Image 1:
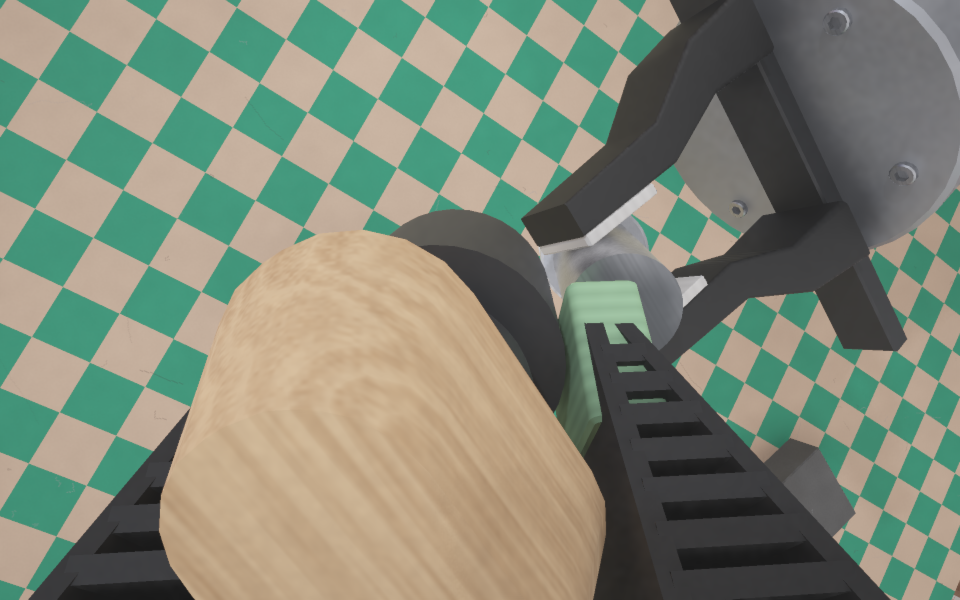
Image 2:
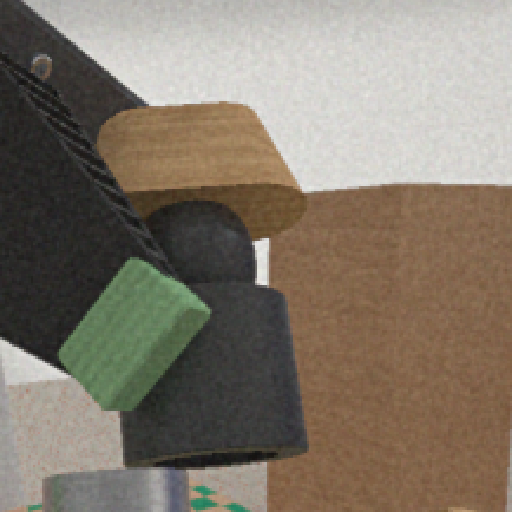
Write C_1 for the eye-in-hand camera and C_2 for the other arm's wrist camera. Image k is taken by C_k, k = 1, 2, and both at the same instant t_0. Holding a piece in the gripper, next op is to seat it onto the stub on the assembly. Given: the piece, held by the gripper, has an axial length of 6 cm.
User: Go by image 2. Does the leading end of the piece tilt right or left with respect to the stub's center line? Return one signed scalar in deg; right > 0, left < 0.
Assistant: 1
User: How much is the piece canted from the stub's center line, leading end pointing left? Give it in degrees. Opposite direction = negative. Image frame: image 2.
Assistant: -1
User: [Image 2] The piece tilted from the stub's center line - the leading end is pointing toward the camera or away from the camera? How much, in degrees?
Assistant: 0°
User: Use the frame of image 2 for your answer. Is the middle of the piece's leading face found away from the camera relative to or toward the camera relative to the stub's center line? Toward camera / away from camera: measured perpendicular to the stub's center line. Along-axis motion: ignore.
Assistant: away
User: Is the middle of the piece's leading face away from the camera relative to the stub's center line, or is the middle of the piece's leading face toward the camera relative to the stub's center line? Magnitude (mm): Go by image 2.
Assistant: away, 23 mm
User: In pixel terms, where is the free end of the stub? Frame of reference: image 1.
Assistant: [624, 309]
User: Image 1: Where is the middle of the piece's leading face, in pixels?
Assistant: [457, 301]
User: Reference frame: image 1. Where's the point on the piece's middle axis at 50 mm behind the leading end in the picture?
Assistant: [403, 507]
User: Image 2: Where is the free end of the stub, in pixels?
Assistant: [115, 476]
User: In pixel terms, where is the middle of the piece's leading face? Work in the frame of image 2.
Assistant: [215, 460]
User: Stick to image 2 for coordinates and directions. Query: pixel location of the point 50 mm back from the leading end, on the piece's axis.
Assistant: [184, 181]
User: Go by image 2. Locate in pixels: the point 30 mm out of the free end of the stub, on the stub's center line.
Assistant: [104, 260]
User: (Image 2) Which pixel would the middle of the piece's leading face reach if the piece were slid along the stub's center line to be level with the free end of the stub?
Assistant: [217, 484]
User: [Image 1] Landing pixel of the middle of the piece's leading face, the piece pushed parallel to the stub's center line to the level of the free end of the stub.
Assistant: [459, 295]
